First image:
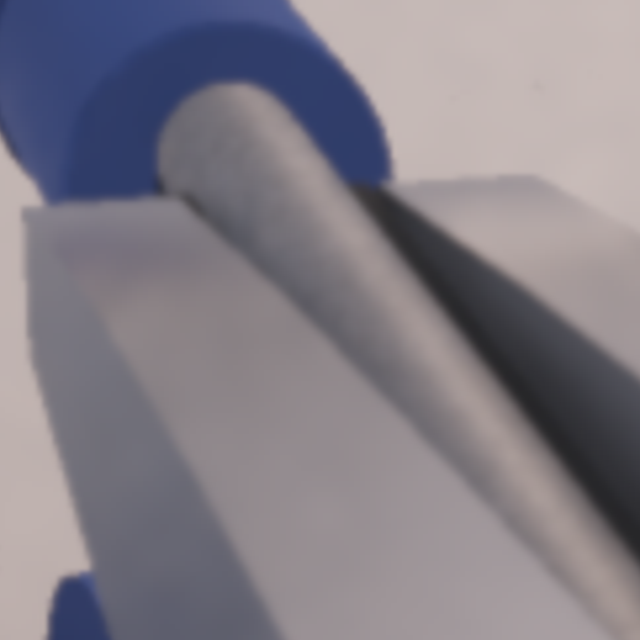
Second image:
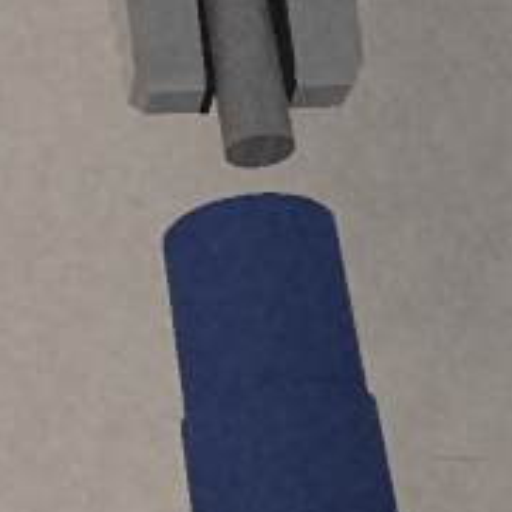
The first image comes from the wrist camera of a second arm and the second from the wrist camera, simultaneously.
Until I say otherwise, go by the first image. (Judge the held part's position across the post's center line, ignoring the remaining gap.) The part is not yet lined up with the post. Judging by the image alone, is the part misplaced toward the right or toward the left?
Toward the right
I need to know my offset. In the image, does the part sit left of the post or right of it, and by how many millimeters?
Right of it, 1 mm
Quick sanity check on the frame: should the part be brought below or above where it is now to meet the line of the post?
Above
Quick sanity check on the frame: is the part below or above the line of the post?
Below
